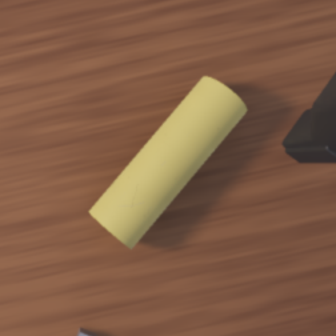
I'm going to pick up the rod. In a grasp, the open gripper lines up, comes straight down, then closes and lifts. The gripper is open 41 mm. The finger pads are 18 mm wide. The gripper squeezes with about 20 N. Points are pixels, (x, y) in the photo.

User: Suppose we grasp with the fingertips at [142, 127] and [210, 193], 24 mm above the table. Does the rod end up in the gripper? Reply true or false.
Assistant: false
